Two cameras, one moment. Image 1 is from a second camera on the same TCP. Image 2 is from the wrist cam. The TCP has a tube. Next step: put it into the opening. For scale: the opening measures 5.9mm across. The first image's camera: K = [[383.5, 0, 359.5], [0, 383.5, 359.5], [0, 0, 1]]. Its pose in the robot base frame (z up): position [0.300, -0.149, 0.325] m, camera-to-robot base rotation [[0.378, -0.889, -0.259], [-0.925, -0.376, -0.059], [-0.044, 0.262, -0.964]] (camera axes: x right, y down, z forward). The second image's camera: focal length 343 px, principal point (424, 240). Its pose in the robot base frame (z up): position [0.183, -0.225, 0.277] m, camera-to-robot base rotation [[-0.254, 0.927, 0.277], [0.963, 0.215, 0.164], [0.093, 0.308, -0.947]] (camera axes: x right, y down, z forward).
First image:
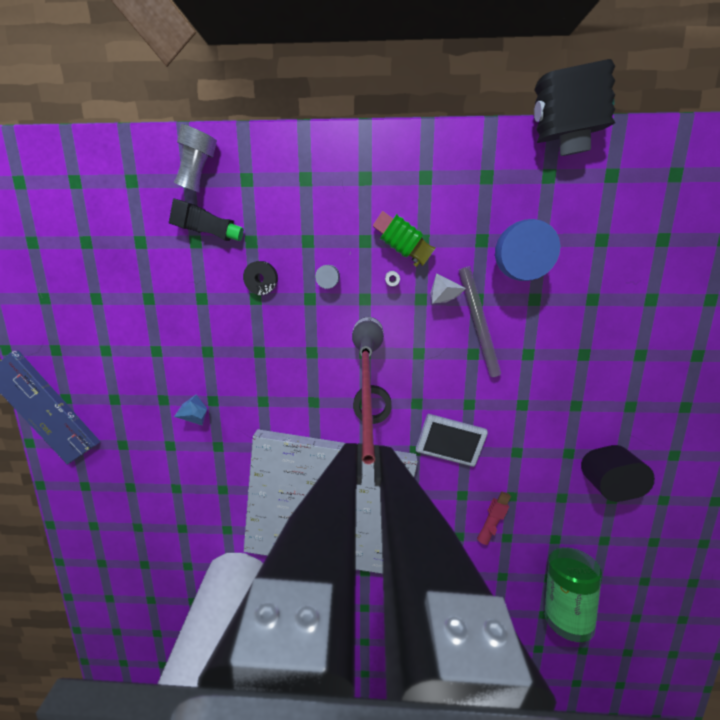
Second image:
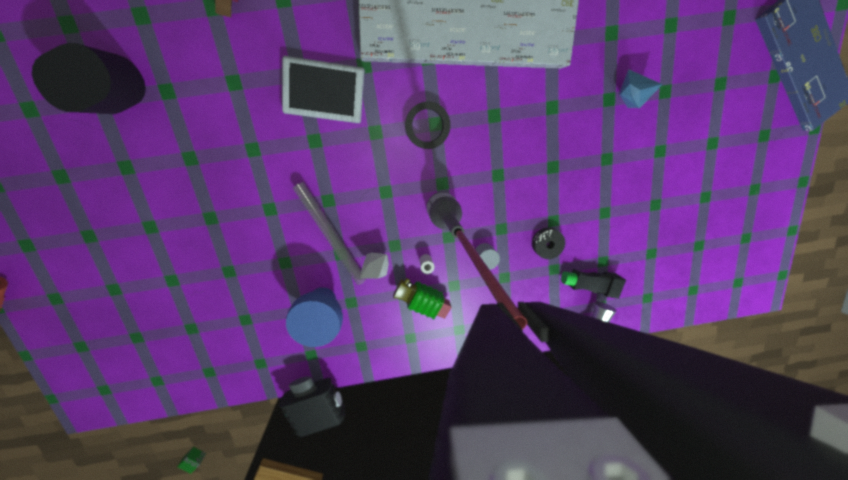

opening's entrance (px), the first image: (365, 352)
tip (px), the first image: (365, 354)
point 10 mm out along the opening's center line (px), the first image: (365, 355)
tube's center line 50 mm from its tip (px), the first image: (366, 383)
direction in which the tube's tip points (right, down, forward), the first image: [0.00, -0.34, 0.94]
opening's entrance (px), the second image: (458, 232)
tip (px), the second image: (459, 234)
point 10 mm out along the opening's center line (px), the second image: (460, 236)
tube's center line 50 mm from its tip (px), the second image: (473, 255)
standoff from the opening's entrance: 6 mm
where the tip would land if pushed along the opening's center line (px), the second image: (458, 231)
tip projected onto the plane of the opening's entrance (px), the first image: (365, 352)
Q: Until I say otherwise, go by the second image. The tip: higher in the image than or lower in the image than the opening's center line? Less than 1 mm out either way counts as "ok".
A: ok
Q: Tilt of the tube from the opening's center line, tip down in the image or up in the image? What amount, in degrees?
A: down, 5°
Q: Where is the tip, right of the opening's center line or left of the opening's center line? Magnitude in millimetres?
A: 0 mm
